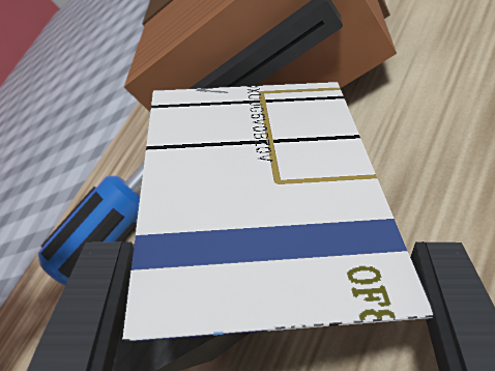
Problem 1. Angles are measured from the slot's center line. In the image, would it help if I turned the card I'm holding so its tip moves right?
Yes
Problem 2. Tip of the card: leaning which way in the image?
Left
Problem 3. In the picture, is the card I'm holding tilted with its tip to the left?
Yes
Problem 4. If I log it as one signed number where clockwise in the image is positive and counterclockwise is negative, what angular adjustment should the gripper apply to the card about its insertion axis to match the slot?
-37°
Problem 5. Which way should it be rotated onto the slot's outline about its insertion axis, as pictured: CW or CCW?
CCW
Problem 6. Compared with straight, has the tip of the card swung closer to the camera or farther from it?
farther
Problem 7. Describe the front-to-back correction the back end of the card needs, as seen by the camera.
Leaning away from the camera
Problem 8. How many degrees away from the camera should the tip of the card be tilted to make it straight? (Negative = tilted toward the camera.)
-4°
